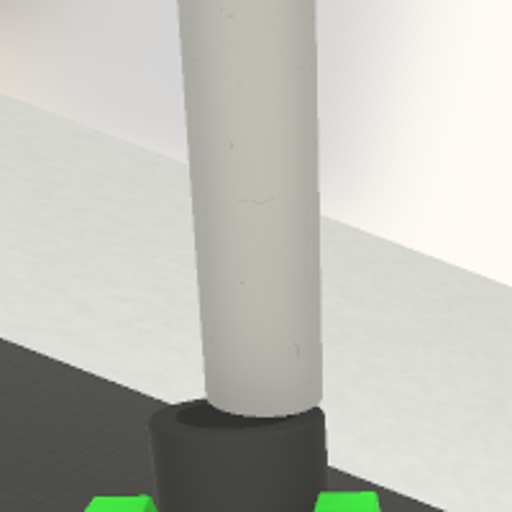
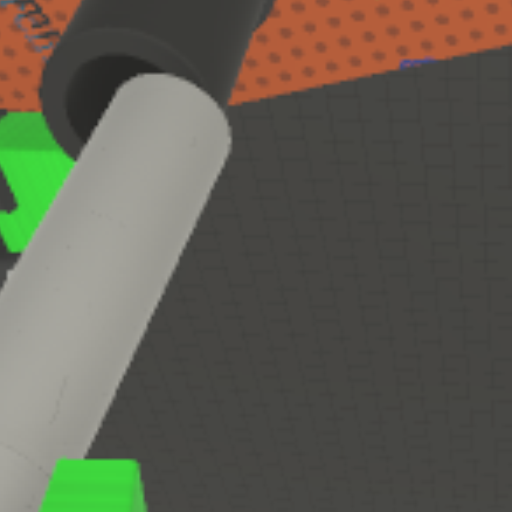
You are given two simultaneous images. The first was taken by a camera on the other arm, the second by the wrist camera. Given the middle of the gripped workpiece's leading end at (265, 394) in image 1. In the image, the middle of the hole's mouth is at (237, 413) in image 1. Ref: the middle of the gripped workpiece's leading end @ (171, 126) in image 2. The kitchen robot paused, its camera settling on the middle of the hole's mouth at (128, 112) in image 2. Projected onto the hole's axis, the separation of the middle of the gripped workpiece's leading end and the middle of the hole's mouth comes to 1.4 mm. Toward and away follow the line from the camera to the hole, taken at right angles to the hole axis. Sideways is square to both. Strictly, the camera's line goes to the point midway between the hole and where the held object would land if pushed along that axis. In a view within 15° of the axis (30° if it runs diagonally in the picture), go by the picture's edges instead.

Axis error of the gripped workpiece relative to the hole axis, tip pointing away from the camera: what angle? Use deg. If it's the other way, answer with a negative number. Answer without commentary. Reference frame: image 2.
-9

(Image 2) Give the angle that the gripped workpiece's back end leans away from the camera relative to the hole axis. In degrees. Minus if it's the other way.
9

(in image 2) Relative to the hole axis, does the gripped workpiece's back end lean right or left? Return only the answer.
left

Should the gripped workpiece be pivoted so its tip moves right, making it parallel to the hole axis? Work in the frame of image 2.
no

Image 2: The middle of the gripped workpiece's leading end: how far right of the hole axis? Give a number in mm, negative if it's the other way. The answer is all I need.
5.3

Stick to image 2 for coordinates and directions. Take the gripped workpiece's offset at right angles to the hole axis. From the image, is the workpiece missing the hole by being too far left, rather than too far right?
No
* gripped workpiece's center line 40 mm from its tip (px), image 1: (250, 72)
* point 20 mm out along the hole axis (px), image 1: (223, 255)
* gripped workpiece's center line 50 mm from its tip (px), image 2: (22, 409)
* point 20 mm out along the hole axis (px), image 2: (90, 196)
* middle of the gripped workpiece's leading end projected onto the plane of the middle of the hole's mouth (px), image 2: (173, 121)
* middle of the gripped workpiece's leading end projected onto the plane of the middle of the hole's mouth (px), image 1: (265, 404)

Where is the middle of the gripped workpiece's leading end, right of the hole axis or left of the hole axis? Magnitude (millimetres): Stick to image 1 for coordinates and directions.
right, 3.6 mm

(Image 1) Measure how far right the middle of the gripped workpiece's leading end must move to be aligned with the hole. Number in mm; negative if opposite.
-3.6
